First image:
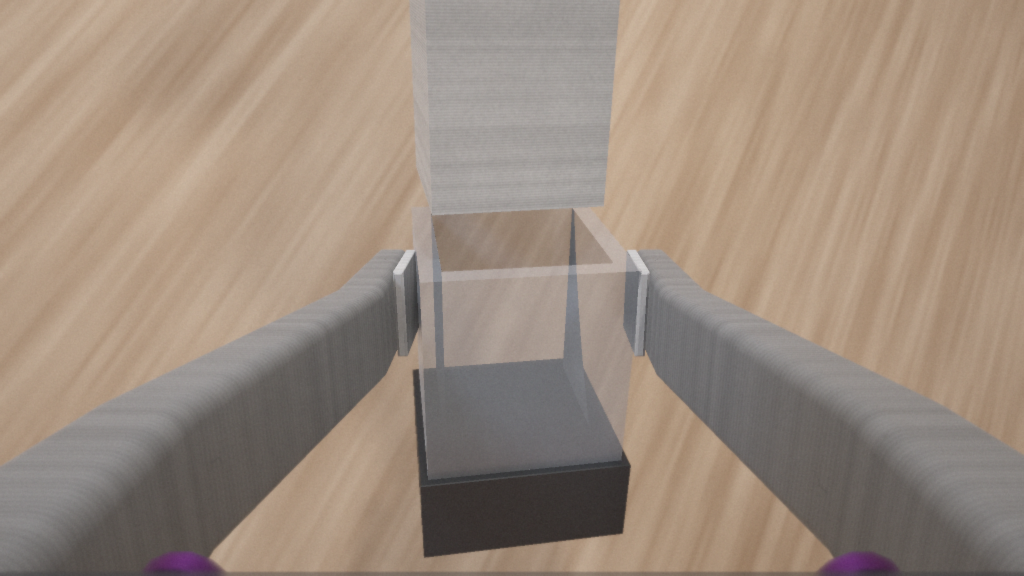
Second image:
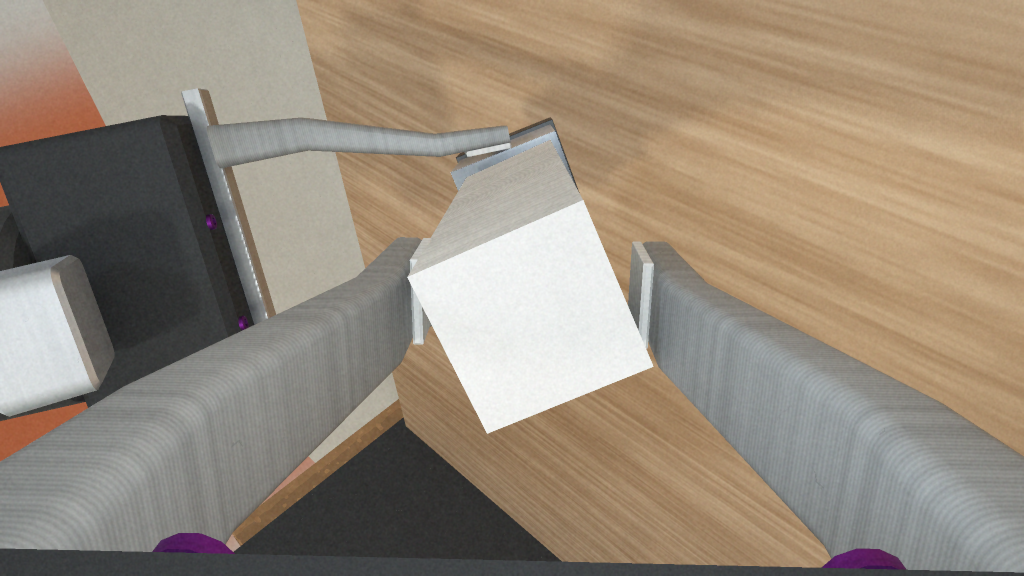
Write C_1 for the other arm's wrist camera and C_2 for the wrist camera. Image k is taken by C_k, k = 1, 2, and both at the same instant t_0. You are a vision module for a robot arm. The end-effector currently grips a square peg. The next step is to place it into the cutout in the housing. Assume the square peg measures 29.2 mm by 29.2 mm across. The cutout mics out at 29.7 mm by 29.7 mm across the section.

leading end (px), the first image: (502, 184)
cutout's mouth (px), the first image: (514, 235)
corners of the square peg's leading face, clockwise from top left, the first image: (416, 166), (557, 161), (603, 206), (432, 215)
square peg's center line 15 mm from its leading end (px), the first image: (503, 102)
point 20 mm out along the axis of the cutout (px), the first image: (517, 129)
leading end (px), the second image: (526, 200)
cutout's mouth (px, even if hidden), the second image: (522, 204)
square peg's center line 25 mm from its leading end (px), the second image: (527, 214)
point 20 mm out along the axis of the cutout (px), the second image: (523, 214)
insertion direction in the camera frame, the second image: [0.00, -0.28, 0.96]
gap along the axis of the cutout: 0.0093 m
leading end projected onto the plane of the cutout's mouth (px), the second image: (526, 196)
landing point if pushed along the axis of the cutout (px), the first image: (502, 232)
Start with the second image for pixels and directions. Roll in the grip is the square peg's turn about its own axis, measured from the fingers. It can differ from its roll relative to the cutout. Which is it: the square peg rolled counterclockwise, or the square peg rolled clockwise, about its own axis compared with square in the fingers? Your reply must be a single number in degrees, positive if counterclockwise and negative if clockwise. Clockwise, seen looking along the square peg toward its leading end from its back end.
+25
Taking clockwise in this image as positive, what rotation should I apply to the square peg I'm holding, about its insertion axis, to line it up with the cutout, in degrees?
+3°
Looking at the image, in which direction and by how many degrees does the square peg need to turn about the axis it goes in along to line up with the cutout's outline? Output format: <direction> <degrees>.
clockwise 3
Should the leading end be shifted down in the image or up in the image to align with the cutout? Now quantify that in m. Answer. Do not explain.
0.0027 m down
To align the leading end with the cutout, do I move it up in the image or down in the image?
down
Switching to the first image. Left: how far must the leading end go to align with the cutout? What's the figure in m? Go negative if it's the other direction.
-0.0024
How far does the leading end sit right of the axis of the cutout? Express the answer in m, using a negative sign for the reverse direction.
-0.0024
